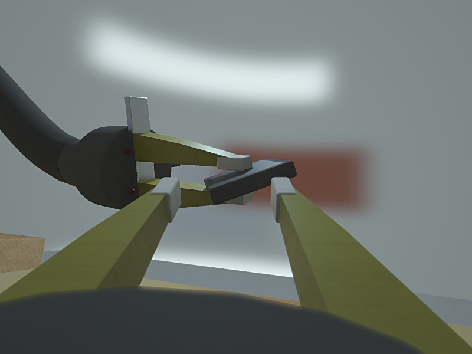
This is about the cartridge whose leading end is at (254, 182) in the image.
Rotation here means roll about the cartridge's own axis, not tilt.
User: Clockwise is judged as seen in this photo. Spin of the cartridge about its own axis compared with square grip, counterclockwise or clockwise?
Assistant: counterclockwise
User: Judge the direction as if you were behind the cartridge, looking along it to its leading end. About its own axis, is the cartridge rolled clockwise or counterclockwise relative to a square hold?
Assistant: clockwise
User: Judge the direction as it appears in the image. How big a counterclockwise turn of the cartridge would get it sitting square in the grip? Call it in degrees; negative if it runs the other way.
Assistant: -15.3
